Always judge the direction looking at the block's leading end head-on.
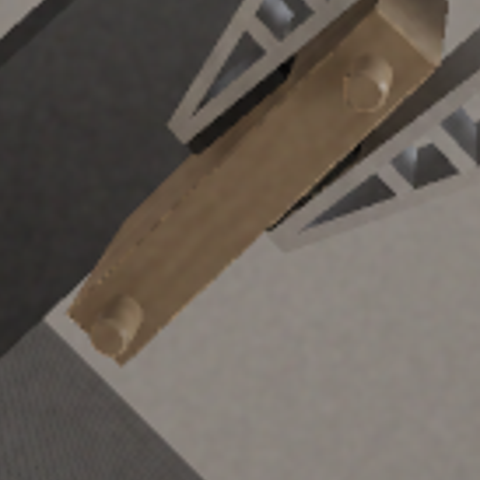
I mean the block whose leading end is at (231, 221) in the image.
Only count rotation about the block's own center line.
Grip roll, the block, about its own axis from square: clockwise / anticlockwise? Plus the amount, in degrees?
anticlockwise, 4.2 degrees
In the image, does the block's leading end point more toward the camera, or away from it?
toward
